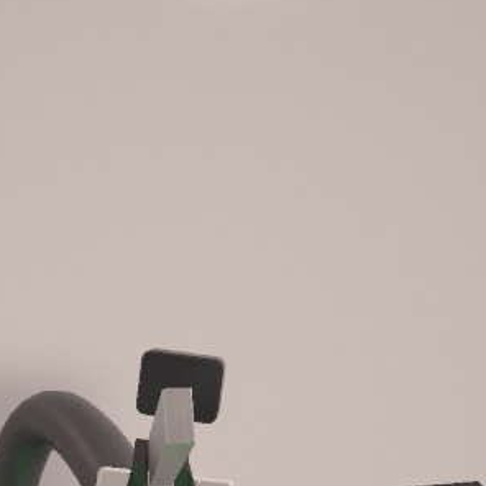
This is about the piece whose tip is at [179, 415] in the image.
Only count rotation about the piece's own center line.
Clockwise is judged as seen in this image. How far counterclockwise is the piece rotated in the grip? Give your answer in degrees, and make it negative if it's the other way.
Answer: 10
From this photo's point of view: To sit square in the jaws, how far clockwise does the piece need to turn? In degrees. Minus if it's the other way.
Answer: 10
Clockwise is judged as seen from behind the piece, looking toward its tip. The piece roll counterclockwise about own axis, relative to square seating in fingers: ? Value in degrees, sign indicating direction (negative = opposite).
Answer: -10
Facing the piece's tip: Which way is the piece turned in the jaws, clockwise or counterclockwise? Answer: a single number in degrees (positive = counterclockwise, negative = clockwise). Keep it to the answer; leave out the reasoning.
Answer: 10
